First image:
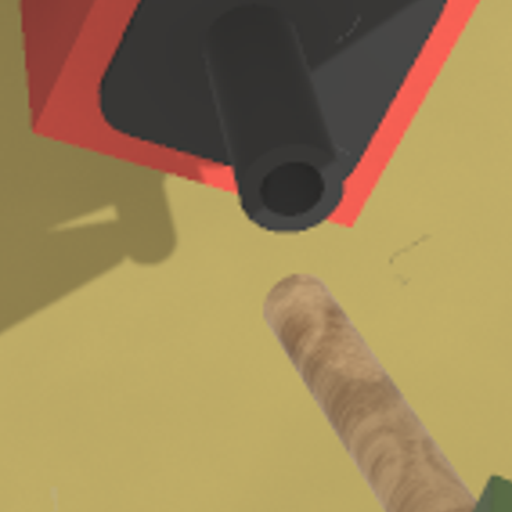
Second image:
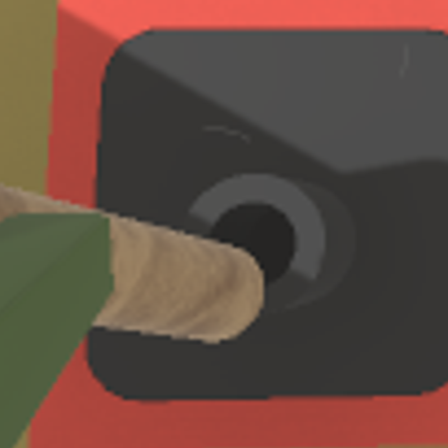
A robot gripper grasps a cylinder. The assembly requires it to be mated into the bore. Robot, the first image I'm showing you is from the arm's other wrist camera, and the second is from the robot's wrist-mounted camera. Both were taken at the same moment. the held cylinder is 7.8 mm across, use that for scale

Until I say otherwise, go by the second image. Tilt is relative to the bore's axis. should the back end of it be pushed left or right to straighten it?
right

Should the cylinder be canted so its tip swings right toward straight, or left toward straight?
Left

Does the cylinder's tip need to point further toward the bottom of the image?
No

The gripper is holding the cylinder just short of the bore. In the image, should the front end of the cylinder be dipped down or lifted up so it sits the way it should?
up

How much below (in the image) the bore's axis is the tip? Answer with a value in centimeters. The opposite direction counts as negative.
0.4
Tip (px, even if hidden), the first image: (294, 301)
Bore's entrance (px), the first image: (292, 189)
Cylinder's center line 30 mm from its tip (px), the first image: (389, 444)
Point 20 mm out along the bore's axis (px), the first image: (320, 286)
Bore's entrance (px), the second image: (251, 245)
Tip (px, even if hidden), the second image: (219, 293)
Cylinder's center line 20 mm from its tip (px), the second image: (134, 276)
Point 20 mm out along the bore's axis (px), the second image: (222, 246)
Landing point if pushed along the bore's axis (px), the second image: (254, 286)
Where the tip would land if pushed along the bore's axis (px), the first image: (263, 183)

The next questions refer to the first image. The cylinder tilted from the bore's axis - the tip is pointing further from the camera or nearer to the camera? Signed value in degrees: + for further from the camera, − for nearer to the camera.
5

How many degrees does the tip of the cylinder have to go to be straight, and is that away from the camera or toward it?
5°, toward the camera
